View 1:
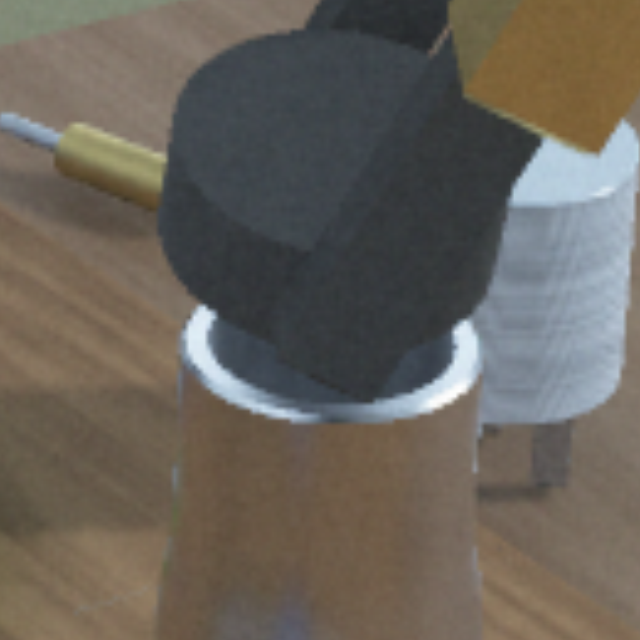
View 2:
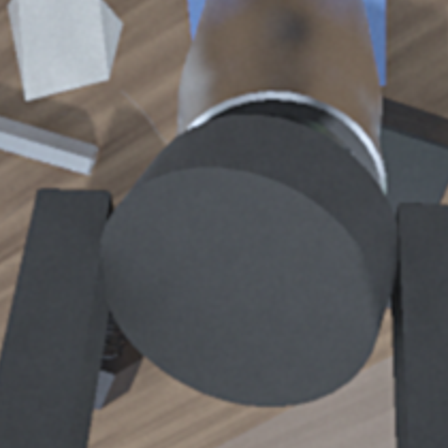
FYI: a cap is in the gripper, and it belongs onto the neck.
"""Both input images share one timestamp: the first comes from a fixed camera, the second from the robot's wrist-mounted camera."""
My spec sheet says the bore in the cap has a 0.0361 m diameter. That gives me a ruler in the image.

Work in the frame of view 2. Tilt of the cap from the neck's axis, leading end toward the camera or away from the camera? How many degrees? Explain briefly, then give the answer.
Leading end at [267, 234]
10 mm back along its center line: [247, 274]
If it were straight, that would be at [265, 270]
The difference has a component of 5.8 px away from the camera
At about 6.26 px/mm, that's 5.8 / 6.26 = 0.9 mm
Its rear end leans asin(0.9 / 10) = 5° that way, so its leading end points toward the camera
Answer: 5° toward
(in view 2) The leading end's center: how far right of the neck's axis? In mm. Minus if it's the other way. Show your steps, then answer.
Leading end at [267, 234], neck at [275, 198]
Gap along the axis ≈ 13.8 mm
Pushed straight on, it lands at [270, 191]
Its miss has a component of 4.8 px left
Scale that way ≈ 6.34 px/mm
Offset = 4.8 / 6.34 = 0.8 mm
Answer: -0.8
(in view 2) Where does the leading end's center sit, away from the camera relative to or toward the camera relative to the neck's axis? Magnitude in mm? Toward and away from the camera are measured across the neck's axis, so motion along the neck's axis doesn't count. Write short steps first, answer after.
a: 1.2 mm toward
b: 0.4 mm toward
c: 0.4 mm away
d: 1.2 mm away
View 2: leading end at [267, 234], neck at [275, 198]
View 1: leading end at [326, 239], neck at [331, 340]
Let g be the gap along the axis, d the offset away from view 2's camera, and s the offset to the right in view 2
s ≈ -0.8 mm
In view 2 it looks 5.3 mm out along the axis: 0.46 g + 0.89 d = 5.3
In view 1 it looks 11.6 mm out along the axis: 0.87 g + 0.03 d + 0.49 s = 11.6
Solving: g = 13.8 mm, d = -1.2 mm
Answer: a
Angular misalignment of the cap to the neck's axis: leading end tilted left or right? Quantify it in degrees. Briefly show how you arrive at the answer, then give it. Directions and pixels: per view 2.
Leading end at [267, 234]
10 mm back along its center line: [247, 274]
If it were straight, that would be at [265, 270]
The difference has a component of 17.9 px left
At about 7.36 px/mm, that's 17.9 / 7.36 = 2.4 mm
Its rear end leans asin(2.4 / 10) = 14° that way, so its leading end points right
Answer: 14° right
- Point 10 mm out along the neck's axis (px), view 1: [335, 265]
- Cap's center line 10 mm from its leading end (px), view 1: [338, 174]
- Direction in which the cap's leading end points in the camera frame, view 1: [-0.09, 0.75, 0.65]
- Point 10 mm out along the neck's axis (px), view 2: [273, 229]
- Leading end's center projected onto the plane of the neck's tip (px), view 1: [321, 343]
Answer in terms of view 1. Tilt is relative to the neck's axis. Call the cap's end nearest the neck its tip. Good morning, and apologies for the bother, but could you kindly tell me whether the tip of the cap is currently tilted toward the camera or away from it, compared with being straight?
Away
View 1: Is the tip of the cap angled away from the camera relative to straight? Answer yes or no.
yes
